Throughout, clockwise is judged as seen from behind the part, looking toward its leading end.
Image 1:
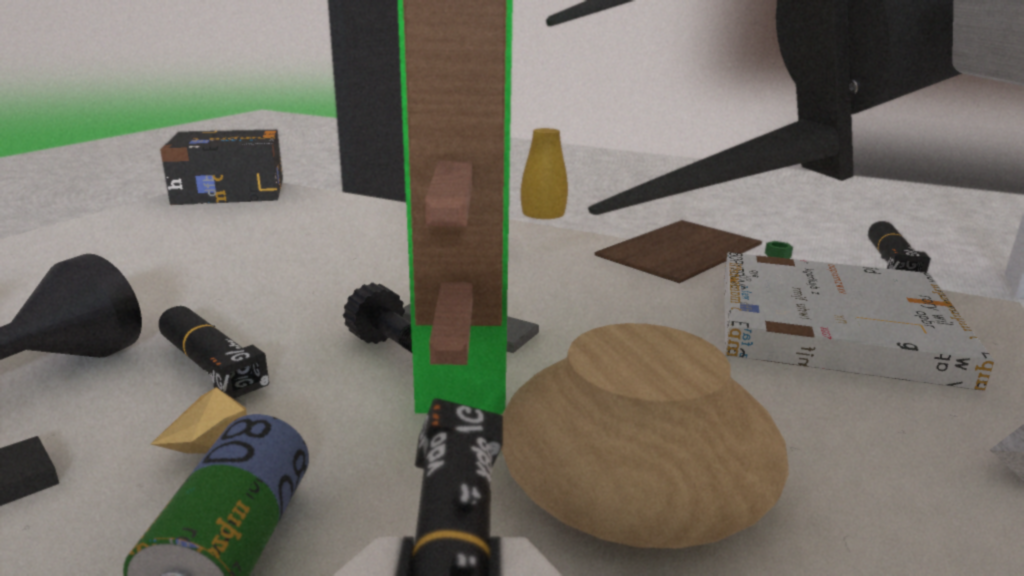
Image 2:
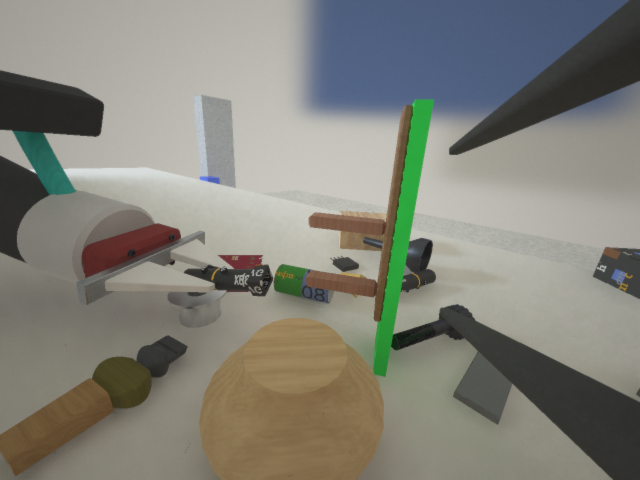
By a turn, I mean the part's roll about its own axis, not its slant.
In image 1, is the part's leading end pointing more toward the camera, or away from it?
Away

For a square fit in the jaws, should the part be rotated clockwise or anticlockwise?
Anticlockwise
